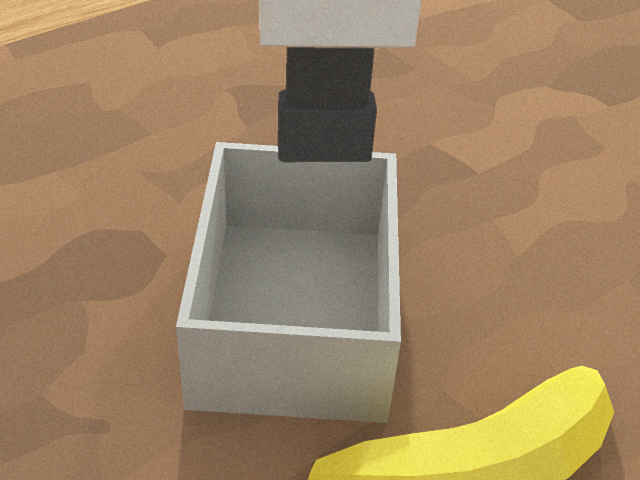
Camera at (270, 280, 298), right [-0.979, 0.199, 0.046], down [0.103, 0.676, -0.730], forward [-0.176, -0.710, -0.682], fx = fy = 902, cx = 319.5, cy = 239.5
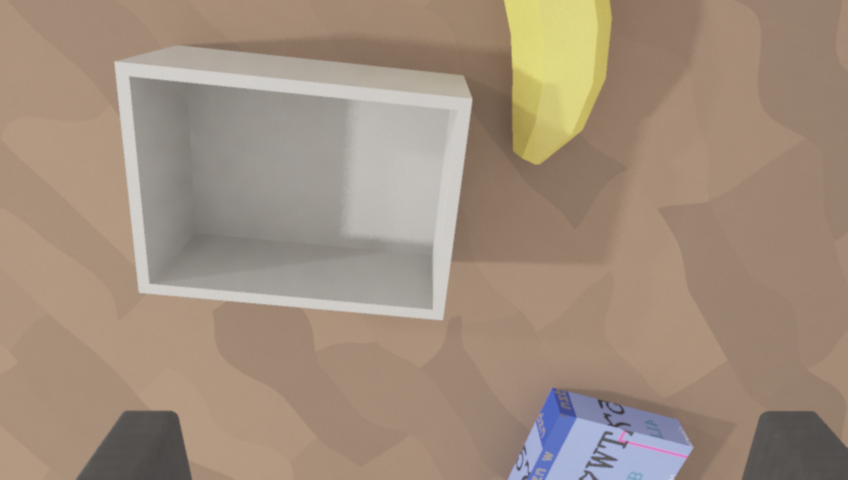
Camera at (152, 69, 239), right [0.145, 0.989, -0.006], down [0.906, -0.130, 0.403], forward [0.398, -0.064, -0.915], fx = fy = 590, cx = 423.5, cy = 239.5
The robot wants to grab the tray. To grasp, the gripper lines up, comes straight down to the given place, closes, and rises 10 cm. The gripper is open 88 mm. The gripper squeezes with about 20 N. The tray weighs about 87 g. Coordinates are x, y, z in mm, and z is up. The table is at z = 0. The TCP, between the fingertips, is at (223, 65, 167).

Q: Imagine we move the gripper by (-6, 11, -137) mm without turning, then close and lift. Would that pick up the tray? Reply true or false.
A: true
